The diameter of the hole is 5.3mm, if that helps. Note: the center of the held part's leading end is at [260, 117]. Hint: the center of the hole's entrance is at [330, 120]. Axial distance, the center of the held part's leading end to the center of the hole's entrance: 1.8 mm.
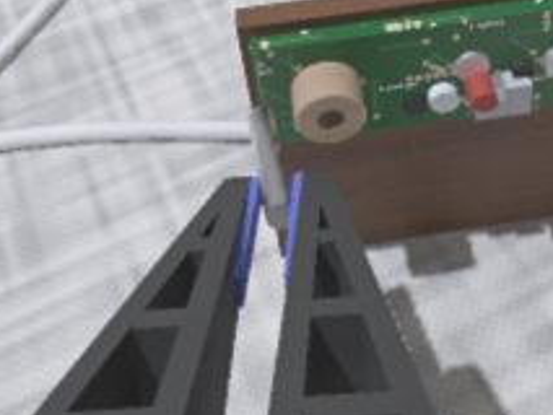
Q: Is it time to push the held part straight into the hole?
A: Not yet. Swing the held part's tail end 5° to the left and 17° further from the camera, pivoting on its tip. Shift the held part 12.6 mm to the right and 5.0 mm further from the camera. Then guide it straight in.
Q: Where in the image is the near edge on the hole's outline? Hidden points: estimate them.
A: [330, 110]
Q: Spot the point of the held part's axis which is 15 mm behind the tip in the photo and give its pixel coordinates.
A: [270, 164]
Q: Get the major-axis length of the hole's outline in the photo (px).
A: 29
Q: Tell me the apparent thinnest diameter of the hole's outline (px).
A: 19
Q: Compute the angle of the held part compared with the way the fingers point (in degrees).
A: 13
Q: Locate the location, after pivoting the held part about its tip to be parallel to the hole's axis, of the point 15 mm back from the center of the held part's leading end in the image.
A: [265, 184]
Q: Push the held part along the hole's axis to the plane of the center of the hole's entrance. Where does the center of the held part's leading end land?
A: [260, 109]
